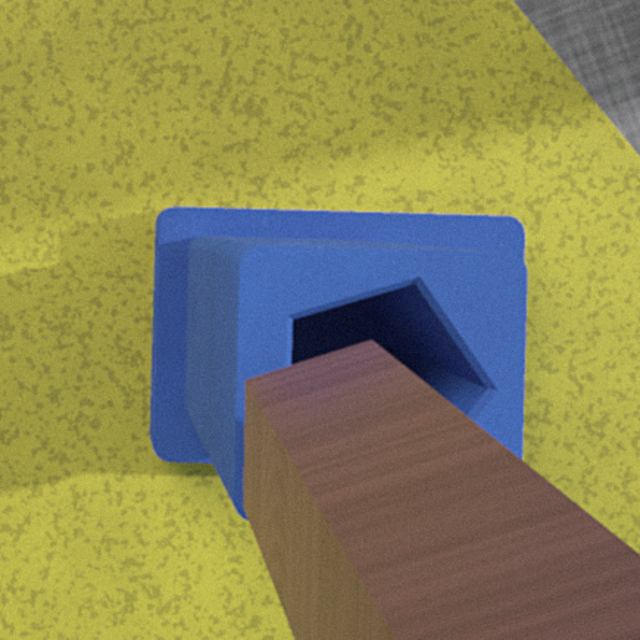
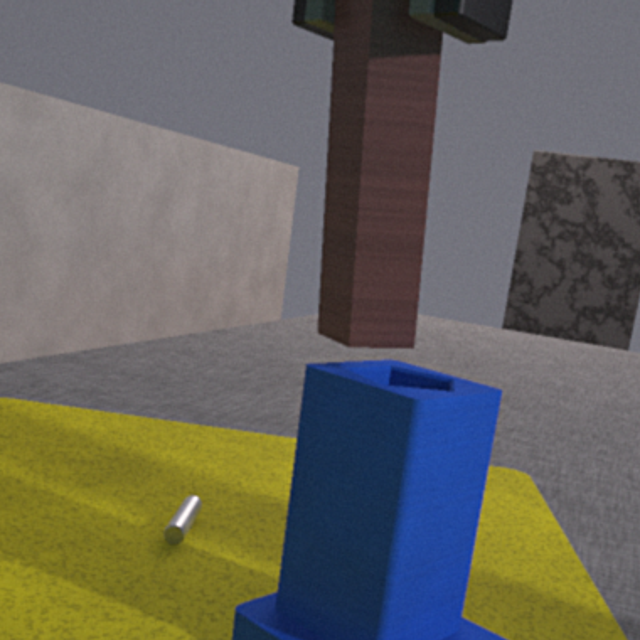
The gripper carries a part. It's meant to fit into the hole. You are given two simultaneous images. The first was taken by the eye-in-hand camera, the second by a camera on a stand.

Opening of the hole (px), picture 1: (380, 387)
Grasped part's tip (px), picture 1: (334, 443)
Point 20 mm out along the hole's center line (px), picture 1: (426, 414)
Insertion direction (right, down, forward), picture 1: [0.00, 0.00, 1.00]
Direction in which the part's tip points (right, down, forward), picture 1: [0.00, -0.10, 0.99]
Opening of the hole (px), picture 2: (404, 377)
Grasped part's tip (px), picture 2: (371, 338)
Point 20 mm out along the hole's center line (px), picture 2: (415, 308)
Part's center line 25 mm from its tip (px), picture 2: (377, 249)
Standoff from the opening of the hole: 9.8 mm
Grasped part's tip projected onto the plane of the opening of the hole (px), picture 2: (366, 371)
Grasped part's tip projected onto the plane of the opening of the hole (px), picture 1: (318, 428)

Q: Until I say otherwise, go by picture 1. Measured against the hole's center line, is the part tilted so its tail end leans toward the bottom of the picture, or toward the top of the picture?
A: Down

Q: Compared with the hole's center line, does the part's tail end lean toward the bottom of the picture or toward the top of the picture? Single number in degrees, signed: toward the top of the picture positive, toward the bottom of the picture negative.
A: -5.9

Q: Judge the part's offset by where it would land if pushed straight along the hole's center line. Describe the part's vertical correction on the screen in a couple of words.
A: Move it up

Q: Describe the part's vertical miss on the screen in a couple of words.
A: Too far down

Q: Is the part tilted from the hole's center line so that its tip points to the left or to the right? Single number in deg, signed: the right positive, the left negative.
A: 0.1

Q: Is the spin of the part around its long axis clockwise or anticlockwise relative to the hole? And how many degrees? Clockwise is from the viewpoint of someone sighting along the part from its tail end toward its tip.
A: 1.6 deg anticlockwise

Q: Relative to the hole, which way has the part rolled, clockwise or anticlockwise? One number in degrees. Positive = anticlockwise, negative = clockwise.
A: 1.6

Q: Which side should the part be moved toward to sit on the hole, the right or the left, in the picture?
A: right

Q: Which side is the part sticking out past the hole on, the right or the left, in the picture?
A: left

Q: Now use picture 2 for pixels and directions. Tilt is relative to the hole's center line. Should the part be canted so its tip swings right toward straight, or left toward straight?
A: Left
